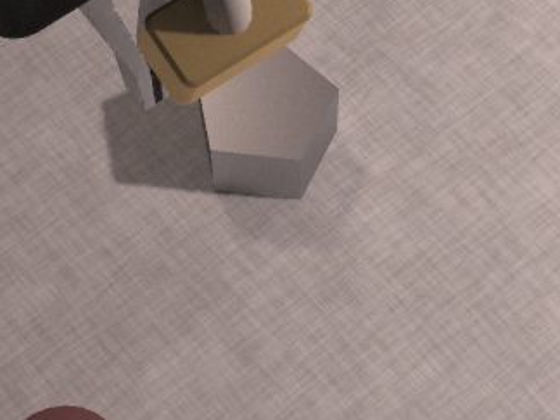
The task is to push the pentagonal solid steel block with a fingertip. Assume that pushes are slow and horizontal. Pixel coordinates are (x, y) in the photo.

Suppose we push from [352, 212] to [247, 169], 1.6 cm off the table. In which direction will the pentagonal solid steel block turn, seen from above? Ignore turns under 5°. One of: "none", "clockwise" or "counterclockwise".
clockwise
